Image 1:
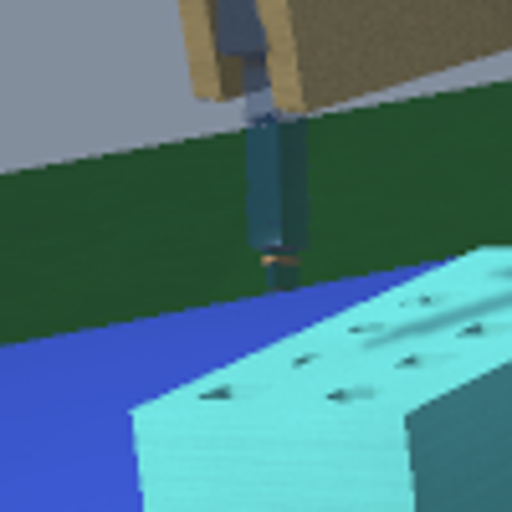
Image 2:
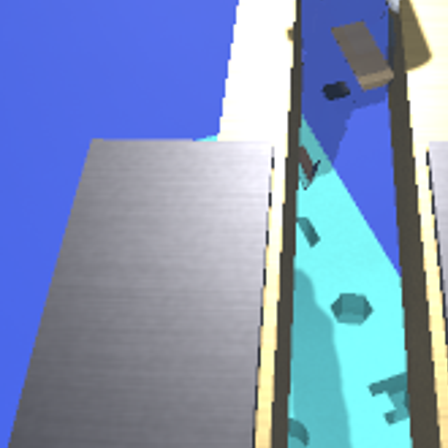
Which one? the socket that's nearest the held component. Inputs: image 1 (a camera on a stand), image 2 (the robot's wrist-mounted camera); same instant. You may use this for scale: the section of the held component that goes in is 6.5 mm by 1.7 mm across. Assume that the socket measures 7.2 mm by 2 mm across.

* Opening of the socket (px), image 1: (305,359)
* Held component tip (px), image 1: (280,290)
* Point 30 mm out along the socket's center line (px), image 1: (274,122)
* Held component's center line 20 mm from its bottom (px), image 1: (275,129)
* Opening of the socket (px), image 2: (308,230)
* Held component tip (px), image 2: (301,174)
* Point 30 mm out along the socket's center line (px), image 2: (310,86)
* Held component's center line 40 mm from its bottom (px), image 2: (351,5)
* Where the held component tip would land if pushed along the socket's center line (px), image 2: (301,215)
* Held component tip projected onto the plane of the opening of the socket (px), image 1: (290,366)
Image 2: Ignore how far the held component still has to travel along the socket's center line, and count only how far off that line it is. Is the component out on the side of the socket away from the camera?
Yes
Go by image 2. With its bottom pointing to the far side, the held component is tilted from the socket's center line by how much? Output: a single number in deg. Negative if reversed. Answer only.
+13
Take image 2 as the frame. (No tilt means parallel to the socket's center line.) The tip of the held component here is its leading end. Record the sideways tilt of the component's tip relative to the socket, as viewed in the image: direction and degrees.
Left, 9°
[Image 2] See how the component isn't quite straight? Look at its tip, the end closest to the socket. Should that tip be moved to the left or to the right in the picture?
Right
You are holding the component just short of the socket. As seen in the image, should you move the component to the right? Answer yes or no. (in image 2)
Yes
